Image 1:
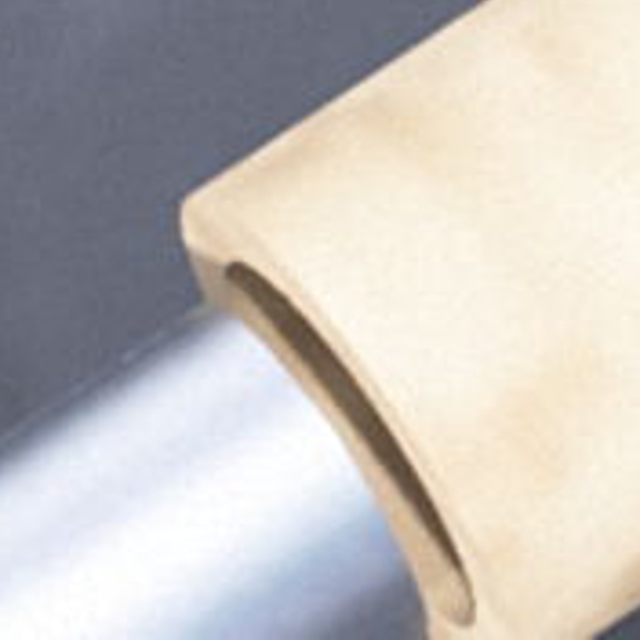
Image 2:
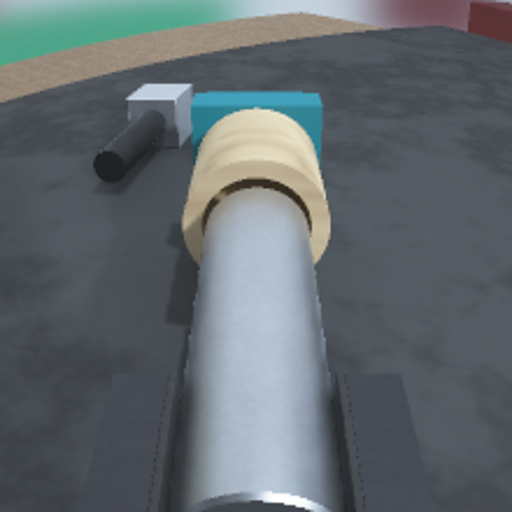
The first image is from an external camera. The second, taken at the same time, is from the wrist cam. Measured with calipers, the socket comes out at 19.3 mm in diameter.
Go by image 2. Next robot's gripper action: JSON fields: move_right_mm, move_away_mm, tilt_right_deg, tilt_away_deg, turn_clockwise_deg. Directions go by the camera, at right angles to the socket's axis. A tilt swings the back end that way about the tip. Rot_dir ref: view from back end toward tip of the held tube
{"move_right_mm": -0.1, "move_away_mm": -0.1, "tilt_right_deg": 0, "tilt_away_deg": 0, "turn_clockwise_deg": 0}
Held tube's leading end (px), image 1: [313, 472]
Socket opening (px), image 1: [349, 444]
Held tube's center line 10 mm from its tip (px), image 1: [123, 600]
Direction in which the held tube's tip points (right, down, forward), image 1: [0.79, -0.52, 0.32]
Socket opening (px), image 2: [256, 228]
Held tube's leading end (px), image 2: [257, 234]
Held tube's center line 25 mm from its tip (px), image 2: [257, 322]
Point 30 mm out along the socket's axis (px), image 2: [256, 334]
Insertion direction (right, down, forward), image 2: [0.00, -0.64, 0.77]
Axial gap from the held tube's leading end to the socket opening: 2 mm
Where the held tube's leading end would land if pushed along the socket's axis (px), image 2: [257, 228]
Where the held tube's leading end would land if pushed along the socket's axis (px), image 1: [351, 446]
